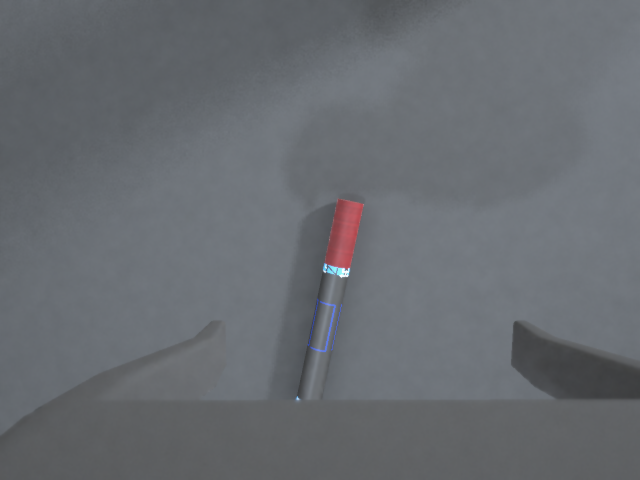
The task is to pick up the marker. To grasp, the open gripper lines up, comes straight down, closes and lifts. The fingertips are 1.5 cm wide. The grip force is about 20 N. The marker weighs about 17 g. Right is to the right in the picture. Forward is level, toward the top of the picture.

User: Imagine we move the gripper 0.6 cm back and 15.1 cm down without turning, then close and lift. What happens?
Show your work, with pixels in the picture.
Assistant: Open fingertips: (269, 270) and (412, 270)
Their height above the table: 0.5 cm
Way in: clear.
The fingers overlap it by 1.1 cm from their tips.
Width at the pads: 1.9 cm
Once gripped, the pads press on it head-on.
Weight: about 17 g
Center of mass: (327, 311), 2.7 cm horizontally from the middle of where it's gripped
The pads can hold that.
Answer: It's held firmly, and lifts cleanly.

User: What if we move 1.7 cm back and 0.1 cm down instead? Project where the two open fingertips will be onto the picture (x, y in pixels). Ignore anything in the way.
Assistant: (228, 395) and (507, 395)

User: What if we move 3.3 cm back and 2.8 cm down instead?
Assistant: (241, 402) and (477, 401)

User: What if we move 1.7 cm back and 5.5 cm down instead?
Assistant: (250, 337) and (457, 337)

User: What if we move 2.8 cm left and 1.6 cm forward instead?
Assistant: (132, 294) and (424, 294)

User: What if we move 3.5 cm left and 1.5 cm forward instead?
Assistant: (110, 295) and (402, 296)

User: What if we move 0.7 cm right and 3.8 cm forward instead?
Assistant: (247, 222) and (542, 223)
